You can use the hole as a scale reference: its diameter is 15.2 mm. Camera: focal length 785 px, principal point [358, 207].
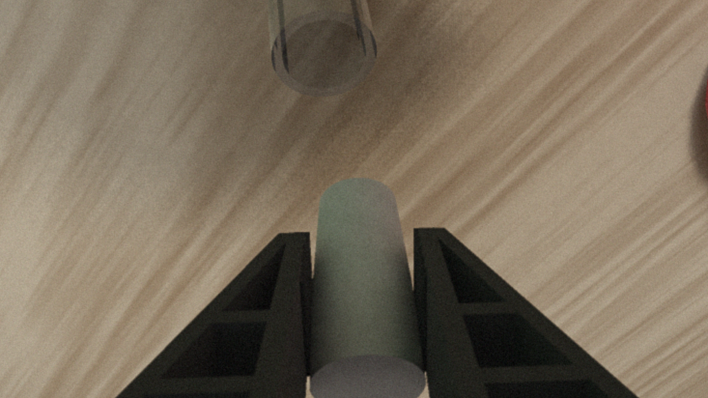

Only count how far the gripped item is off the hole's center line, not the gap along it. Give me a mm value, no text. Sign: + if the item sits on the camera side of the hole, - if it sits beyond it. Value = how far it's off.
-8.2
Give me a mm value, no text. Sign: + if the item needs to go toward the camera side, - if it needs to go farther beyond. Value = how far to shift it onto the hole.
8.2
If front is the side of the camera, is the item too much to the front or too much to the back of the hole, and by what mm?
Too much to the back, 8.2 mm.
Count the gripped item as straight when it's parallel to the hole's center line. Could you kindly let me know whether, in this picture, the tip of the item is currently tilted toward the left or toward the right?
The tip is tilted toward the right.
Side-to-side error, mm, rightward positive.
1.7 mm
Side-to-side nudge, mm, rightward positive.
-1.7 mm
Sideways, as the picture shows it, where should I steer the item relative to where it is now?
Further left
